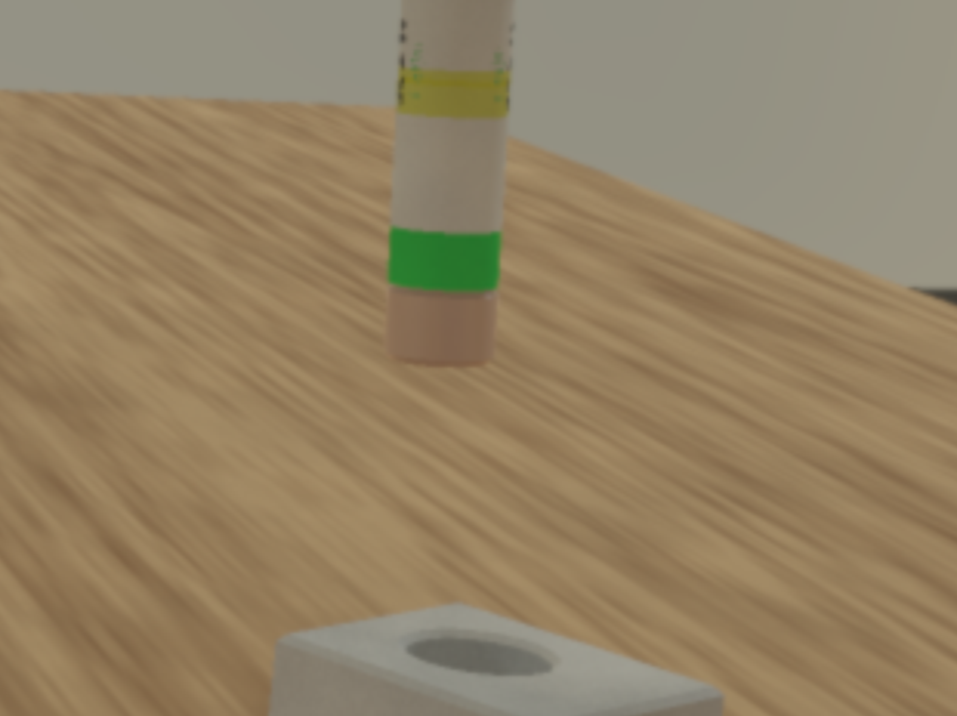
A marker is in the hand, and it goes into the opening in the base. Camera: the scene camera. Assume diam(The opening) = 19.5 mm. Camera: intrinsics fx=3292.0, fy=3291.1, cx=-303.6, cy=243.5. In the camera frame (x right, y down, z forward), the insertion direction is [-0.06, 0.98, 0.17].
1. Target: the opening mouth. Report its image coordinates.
[479, 651]
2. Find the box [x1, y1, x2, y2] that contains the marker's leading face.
[390, 353, 486, 368]
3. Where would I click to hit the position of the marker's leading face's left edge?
[390, 357]
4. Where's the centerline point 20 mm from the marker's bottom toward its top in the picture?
[446, 214]
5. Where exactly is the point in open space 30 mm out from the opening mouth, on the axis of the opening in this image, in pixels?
[501, 434]
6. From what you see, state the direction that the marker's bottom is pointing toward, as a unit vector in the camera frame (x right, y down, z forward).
[-0.03, 0.99, 0.12]
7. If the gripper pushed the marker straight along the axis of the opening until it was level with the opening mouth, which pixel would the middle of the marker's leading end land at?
[411, 628]
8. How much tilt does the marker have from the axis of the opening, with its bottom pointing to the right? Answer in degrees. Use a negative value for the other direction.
3
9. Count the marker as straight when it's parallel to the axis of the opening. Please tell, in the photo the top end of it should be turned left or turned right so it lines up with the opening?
right
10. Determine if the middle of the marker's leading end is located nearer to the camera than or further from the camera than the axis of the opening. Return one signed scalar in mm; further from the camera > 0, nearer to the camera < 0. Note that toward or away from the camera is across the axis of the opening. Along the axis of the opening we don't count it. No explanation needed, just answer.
7.7
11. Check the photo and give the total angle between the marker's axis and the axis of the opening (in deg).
3
